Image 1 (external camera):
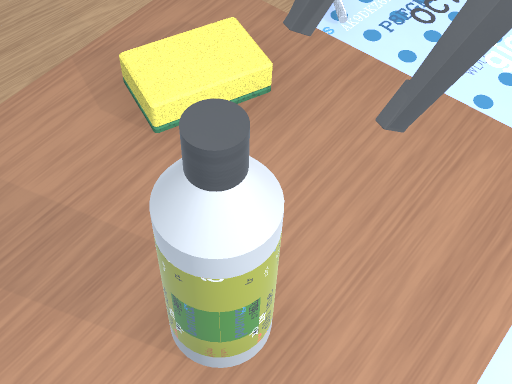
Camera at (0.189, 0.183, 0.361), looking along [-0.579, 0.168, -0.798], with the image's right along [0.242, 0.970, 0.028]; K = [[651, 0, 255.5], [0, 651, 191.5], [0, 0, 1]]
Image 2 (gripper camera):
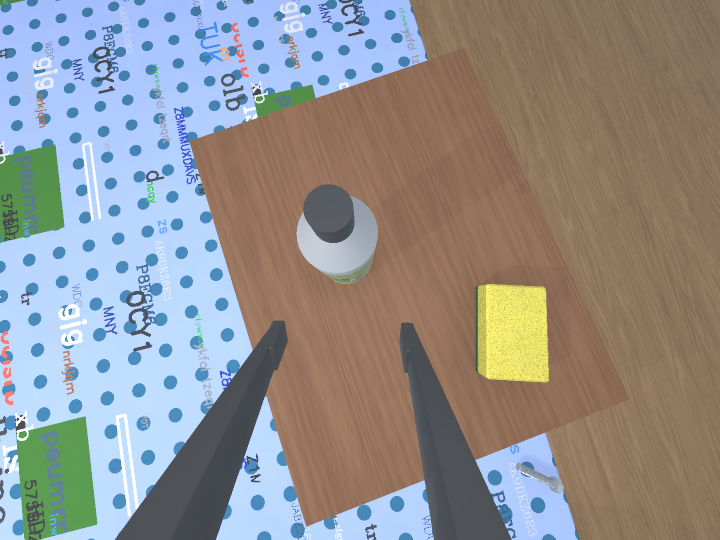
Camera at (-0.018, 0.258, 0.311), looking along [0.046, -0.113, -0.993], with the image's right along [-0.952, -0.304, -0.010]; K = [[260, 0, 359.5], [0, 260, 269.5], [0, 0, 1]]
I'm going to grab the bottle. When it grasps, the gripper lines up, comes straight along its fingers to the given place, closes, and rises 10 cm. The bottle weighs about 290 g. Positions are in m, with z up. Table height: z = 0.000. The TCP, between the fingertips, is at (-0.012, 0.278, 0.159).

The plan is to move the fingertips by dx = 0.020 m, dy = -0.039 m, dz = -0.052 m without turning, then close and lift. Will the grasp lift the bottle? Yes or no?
No

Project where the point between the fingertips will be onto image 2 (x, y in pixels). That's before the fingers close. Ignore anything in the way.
(339, 268)

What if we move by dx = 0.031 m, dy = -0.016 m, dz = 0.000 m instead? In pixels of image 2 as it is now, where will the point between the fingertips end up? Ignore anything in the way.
(301, 289)

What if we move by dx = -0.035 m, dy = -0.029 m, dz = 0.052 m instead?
(444, 303)

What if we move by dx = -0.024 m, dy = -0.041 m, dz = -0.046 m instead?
(394, 282)

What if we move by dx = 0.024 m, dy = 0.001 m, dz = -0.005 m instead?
(304, 319)
